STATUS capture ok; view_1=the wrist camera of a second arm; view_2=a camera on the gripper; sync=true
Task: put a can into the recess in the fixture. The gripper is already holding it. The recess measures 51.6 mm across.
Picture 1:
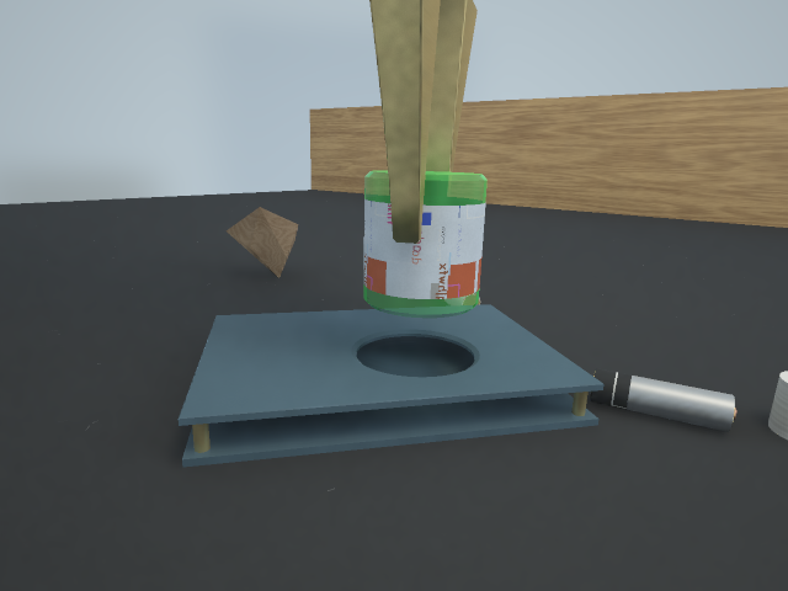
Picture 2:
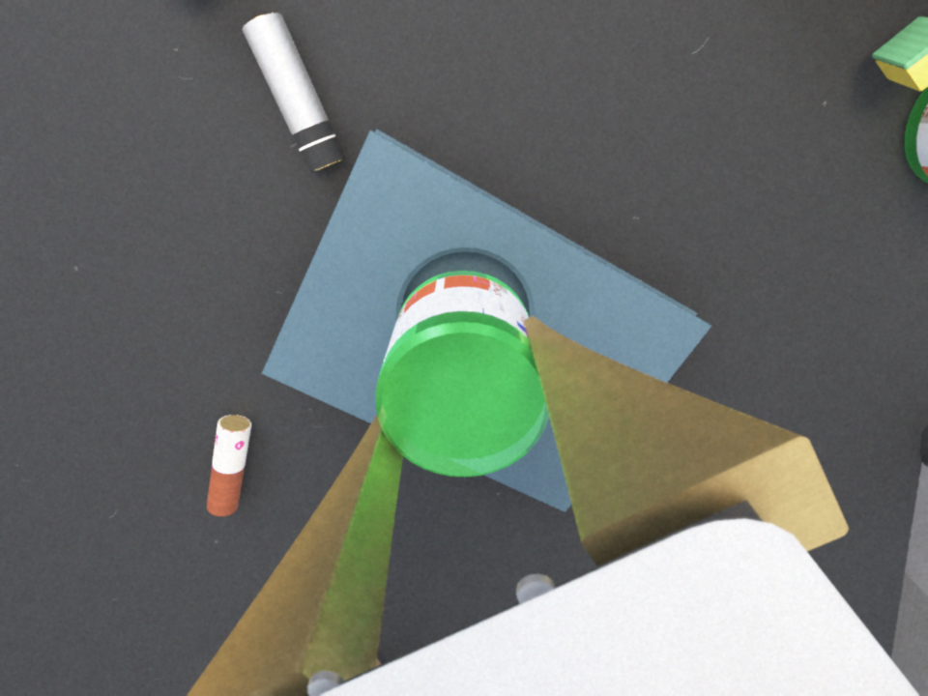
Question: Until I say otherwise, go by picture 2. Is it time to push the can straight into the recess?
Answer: Not yet. Shift the can 1.3 mm further from the camera. Then slide it straight in.

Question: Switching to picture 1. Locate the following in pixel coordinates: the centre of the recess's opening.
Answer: (415, 350)

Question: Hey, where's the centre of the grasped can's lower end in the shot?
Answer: (420, 302)

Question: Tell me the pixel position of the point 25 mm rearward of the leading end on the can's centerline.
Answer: (423, 243)

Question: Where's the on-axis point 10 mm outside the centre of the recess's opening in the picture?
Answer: (416, 328)

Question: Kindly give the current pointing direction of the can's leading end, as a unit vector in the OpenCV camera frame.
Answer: [-0.03, 0.96, 0.26]

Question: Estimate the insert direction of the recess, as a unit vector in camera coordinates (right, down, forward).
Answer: [-0.03, 0.96, 0.26]

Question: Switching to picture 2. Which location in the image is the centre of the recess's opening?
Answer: (465, 316)

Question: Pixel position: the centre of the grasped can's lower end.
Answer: (463, 334)

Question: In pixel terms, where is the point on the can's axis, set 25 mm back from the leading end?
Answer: (463, 363)

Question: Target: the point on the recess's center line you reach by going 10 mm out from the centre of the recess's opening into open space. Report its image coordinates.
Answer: (465, 325)

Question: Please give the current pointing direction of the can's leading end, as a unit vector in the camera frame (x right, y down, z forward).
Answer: [0.00, -0.40, 0.92]

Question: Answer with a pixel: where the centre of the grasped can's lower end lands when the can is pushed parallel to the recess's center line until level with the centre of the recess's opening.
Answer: (463, 313)

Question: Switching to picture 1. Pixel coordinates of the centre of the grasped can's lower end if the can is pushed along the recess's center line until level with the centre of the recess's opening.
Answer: (418, 350)
